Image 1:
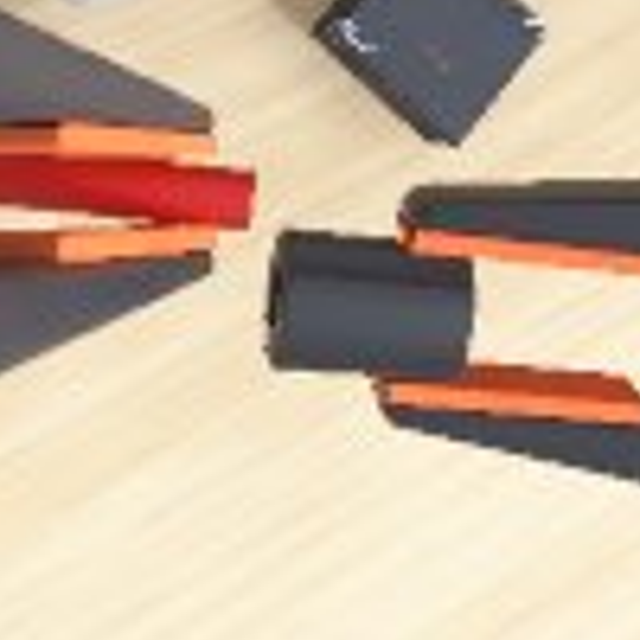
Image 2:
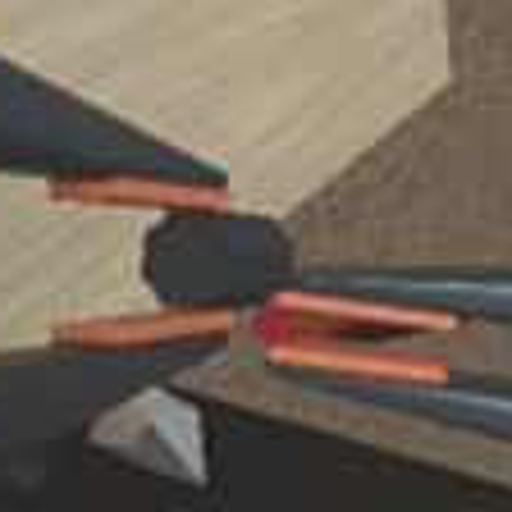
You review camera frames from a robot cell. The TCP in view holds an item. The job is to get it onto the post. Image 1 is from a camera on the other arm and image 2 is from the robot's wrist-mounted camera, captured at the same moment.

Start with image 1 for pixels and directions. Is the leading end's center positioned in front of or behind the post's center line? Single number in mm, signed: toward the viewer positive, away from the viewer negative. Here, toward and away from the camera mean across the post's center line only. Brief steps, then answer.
Image 1: leading end at (274, 297), post at (250, 201)
Image 2: leading end at (252, 259), post at (268, 324)
Let g be the gap along the axis, d the offset away from image 1's camera, and s the offset downward in image 1
s ≈ 10.0 mm
In image 1 it looks 3.7 mm out along the axis: 0.99 g - 0.11 d = 3.7
In image 2 it looks 1.1 mm out along the axis: 0.43 g + 0.82 d - 0.37 s = 1.1
Solving: g = 4.1 mm, d = 3.7 mm
=> -3.7
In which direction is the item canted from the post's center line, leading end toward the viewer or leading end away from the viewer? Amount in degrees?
Toward, 1°
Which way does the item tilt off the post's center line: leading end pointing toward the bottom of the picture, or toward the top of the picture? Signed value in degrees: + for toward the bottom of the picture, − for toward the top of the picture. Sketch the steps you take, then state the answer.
Leading end at (274, 297)
20 mm back along its center line: (452, 312)
If it were straight, that would be at (453, 313)
The difference has a component of 0.7 px toward the top of the picture
At about 9.0 px/mm, that's 0.7 / 9.0 = 0.1 mm
Its back end leans asin(0.1 / 20) = 0° that way
=> 0
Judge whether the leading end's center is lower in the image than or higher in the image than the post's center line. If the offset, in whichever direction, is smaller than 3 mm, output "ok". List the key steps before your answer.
Leading end at (274, 297), post at (250, 201)
Gap along the axis ≈ 4.1 mm
Pushed straight on, it lands at (236, 293)
Its miss has a component of 93.7 px toward the bottom of the picture
Scale that way ≈ 9.41 px/mm
Offset = 93.7 / 9.41 = 10.0 mm
=> Lower
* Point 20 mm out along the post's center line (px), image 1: (434, 220)
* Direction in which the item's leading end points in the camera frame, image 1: [-0.96, -0.10, -0.25]
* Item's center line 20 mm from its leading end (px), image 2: (187, 260)
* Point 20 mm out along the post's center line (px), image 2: (209, 332)
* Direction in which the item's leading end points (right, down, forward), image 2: [0.32, 0.00, 0.95]
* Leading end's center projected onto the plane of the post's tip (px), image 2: (263, 259)
